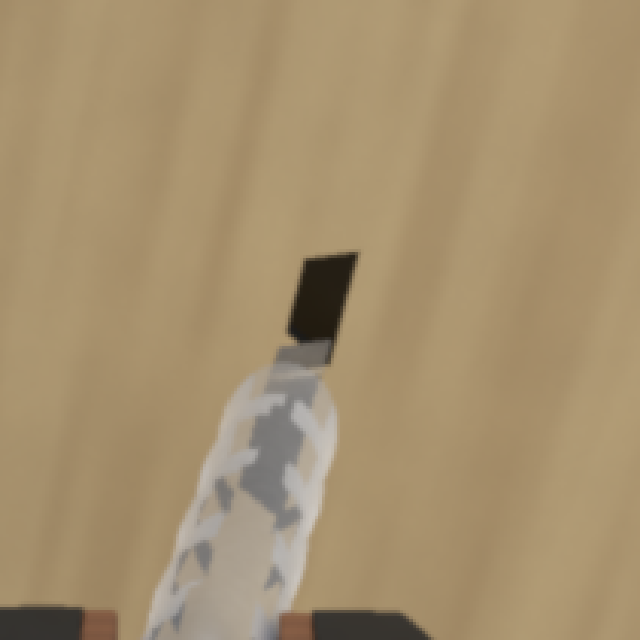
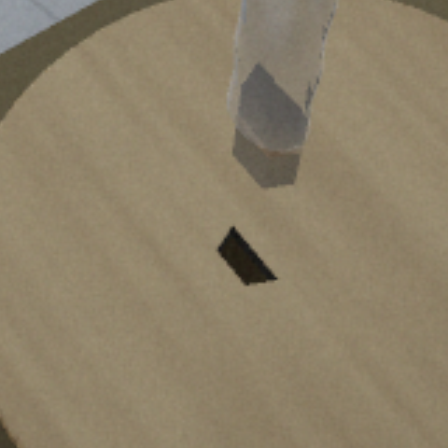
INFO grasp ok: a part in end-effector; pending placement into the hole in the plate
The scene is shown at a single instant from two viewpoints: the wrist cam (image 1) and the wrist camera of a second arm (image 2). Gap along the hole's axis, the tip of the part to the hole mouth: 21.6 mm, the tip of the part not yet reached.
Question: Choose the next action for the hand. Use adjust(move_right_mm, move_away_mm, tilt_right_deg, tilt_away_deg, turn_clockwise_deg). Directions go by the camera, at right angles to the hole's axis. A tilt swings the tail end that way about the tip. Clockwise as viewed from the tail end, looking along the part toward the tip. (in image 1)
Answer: adjust(-0.1, 0.2, 0, 0, 0)

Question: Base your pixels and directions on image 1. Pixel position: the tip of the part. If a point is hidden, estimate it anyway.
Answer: x=293, y=389

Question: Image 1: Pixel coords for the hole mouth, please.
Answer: x=319, y=302

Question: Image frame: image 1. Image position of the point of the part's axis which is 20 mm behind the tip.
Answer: x=260, y=490

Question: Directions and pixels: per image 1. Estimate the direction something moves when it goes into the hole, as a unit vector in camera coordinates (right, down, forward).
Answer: [0.06, -0.45, 0.89]

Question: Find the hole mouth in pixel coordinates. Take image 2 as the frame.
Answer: x=243, y=260

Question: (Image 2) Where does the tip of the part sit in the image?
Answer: x=258, y=165

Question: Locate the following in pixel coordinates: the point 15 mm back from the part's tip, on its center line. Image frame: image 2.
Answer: x=272, y=86

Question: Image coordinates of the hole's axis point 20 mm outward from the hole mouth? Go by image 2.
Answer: x=257, y=174

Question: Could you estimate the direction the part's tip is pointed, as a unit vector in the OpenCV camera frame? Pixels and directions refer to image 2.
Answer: [0.00, 0.47, 0.88]

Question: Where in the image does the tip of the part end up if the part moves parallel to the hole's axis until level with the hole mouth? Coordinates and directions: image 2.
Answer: x=243, y=258

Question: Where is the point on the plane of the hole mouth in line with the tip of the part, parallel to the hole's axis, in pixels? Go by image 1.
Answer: x=321, y=301

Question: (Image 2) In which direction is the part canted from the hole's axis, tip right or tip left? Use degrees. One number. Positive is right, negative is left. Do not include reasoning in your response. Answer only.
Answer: 0
